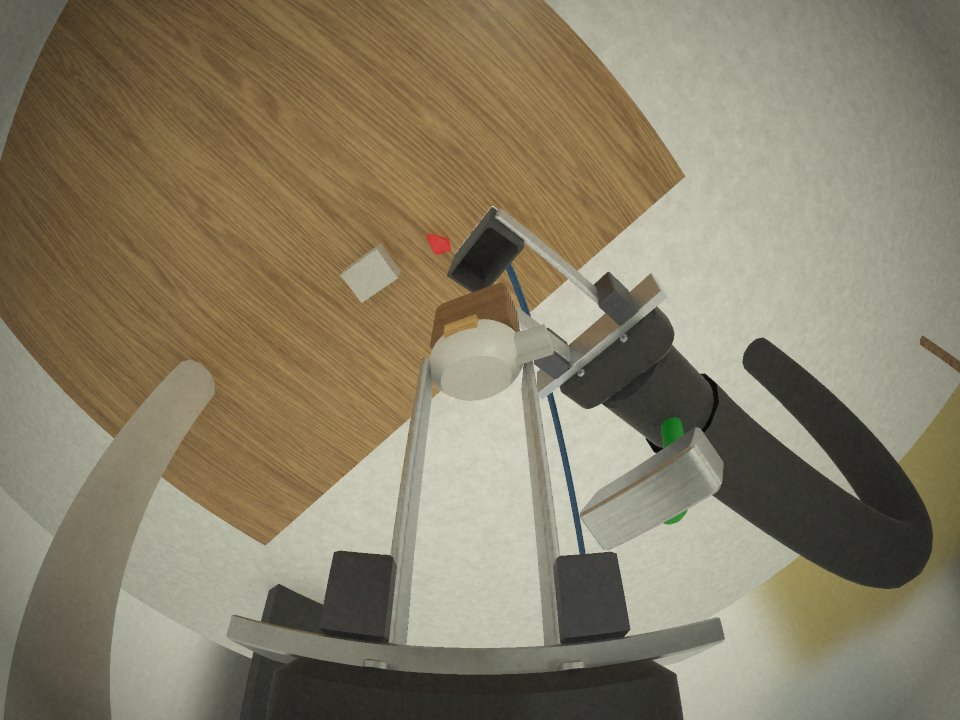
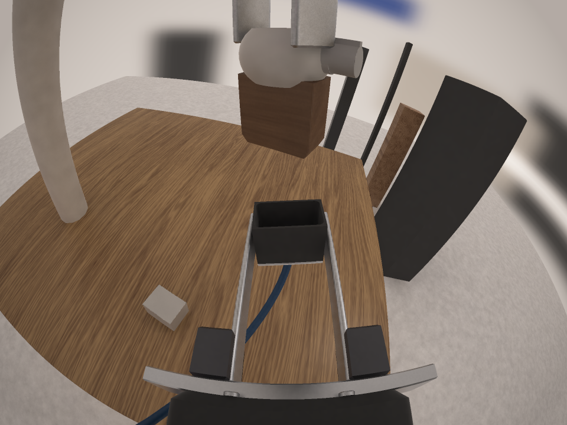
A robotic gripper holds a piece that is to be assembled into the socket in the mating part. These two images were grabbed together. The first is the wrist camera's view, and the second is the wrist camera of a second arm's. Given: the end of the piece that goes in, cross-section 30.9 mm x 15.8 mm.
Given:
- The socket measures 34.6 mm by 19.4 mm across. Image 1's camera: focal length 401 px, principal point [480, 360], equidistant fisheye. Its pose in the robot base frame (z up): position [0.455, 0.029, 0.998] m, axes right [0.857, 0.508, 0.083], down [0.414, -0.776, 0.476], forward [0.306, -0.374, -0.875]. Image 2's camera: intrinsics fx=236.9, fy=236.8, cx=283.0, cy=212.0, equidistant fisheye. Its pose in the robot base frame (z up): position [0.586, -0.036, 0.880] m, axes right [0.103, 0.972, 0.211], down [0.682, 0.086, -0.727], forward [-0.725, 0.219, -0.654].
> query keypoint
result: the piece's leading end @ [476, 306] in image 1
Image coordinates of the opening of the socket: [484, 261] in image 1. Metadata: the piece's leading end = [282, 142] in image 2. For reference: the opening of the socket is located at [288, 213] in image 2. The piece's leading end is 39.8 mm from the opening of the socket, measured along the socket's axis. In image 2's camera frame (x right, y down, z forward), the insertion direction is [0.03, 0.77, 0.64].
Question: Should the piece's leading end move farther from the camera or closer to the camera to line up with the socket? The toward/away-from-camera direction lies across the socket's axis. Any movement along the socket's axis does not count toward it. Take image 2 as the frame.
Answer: farther
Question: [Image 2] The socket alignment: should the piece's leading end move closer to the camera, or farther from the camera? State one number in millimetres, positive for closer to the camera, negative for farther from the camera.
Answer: -1.8
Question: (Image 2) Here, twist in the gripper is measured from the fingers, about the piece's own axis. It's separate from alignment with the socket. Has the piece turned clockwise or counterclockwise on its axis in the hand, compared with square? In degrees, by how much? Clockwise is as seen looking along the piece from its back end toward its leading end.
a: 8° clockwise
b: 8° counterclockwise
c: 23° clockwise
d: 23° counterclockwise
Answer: d
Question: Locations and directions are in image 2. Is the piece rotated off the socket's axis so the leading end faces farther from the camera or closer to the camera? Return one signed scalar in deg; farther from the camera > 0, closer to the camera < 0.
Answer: 5
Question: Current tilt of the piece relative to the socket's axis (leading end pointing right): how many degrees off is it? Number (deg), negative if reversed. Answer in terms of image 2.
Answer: -3
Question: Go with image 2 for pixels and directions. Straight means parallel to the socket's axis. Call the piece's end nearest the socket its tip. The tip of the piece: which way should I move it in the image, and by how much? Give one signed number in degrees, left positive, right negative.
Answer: -3°
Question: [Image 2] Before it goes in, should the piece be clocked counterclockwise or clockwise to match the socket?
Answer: counterclockwise
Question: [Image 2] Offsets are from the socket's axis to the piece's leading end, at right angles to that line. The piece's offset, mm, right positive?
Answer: -1.9 mm
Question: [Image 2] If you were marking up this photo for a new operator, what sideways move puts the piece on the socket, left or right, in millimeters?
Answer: Right, 1.9 mm
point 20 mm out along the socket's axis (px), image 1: [480, 279]
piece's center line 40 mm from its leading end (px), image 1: [476, 366]
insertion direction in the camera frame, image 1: [0.09, -0.62, 0.78]
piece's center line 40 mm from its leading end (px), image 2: [284, 45]
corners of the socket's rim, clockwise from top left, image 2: [256, 203], [319, 200], [324, 224], [254, 227]
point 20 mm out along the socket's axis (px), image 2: [287, 180]
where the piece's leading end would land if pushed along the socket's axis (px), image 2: [285, 215]
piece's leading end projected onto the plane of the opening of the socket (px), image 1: [484, 266]
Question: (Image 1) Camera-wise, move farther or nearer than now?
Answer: Nearer
